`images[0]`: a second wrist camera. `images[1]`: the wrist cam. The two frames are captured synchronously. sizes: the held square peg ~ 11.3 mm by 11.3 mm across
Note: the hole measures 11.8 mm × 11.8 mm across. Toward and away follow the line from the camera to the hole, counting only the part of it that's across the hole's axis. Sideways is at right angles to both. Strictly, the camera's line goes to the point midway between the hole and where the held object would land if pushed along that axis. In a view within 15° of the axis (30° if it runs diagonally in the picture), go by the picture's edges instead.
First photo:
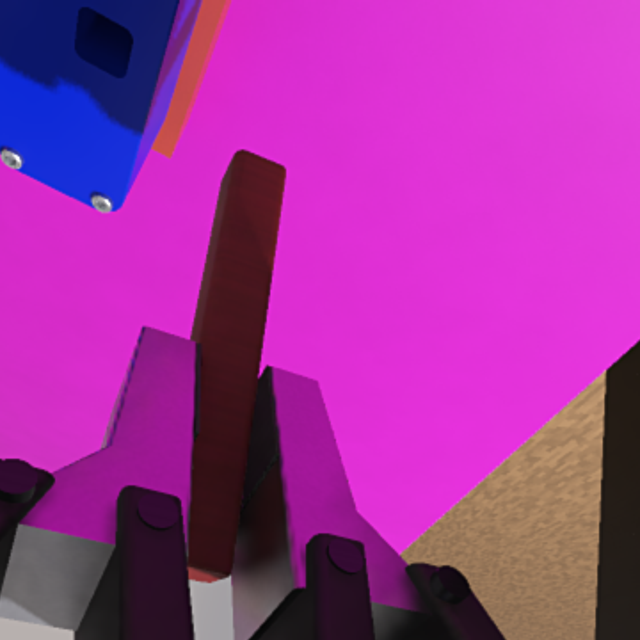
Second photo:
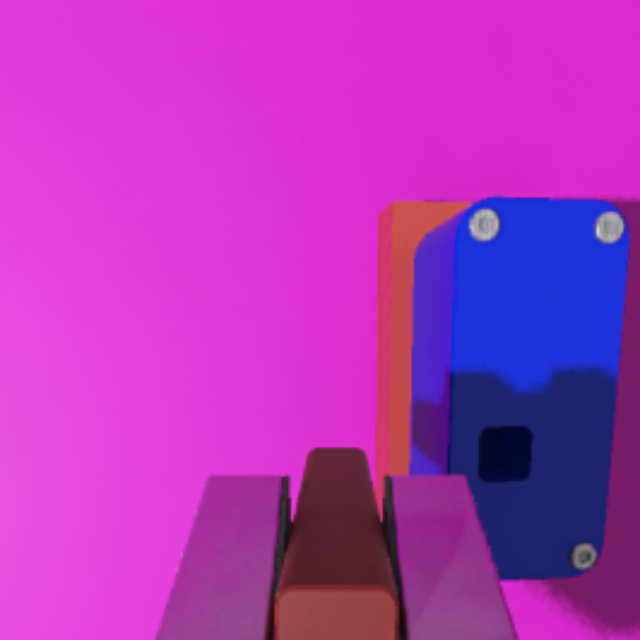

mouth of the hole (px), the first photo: [103, 44]
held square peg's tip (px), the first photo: [253, 176]
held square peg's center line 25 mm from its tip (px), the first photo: [236, 273]
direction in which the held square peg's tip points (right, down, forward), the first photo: [0.15, -0.90, 0.40]
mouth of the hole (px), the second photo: [505, 454]
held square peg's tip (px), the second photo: [336, 477]
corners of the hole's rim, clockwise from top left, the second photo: [479, 426], [533, 425], [529, 481], [477, 482]
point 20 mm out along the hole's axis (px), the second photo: [541, 465]
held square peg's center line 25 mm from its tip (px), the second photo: [336, 507]
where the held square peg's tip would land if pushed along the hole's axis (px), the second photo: [326, 467]
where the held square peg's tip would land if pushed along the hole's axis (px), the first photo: [271, 127]
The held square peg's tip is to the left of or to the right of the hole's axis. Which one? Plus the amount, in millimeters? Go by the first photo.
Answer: right, 38.0 mm
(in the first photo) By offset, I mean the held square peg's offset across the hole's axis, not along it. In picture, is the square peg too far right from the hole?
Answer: Yes
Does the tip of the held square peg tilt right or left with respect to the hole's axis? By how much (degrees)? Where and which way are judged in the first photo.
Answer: left, 8°
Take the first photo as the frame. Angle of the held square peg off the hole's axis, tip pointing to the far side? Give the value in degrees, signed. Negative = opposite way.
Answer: 4
